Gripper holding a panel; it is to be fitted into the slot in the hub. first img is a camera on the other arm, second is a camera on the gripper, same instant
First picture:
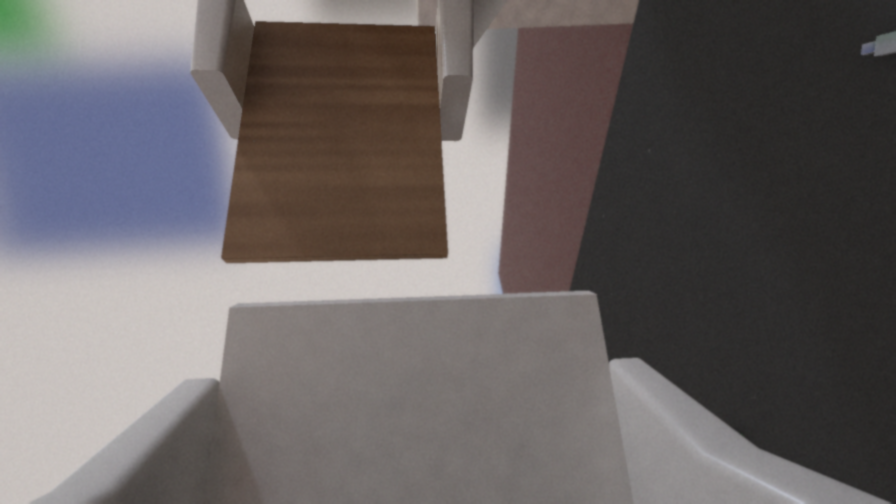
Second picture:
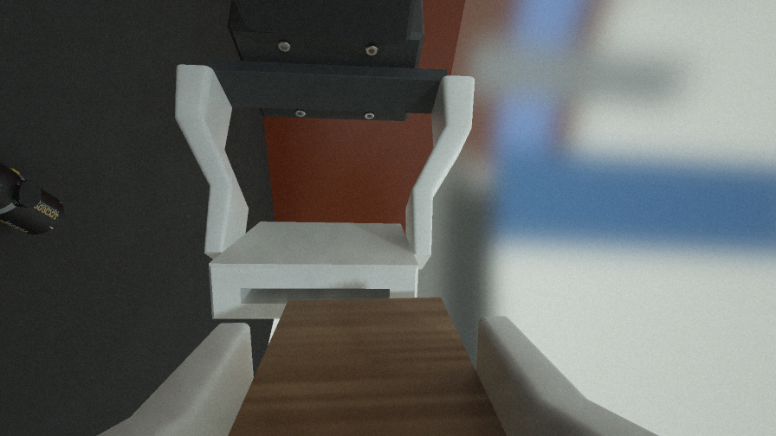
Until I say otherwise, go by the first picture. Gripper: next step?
Shift the panel 15.6 mm to the right and 0.9 mm further from the camera. Then slide it straight in.
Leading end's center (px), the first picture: (338, 259)
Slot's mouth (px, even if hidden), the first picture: (417, 309)
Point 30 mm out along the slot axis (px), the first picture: (413, 177)
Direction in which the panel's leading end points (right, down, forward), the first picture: [0.06, 0.93, -0.37]
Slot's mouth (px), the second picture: (315, 296)
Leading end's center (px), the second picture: (365, 302)
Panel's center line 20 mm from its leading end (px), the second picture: (365, 338)
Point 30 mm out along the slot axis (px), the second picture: (300, 346)
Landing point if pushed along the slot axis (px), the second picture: (365, 289)
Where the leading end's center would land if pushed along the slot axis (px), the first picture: (336, 309)
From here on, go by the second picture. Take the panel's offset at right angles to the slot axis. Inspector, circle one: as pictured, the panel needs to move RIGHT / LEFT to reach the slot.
Left
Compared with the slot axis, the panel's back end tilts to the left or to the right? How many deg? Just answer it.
0.3° right
